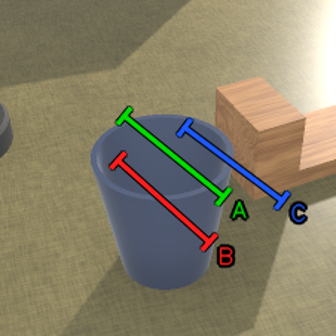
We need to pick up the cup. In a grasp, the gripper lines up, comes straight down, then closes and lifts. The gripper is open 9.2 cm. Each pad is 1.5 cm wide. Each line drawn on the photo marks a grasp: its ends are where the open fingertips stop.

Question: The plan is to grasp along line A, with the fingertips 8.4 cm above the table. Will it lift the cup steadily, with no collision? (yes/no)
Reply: no
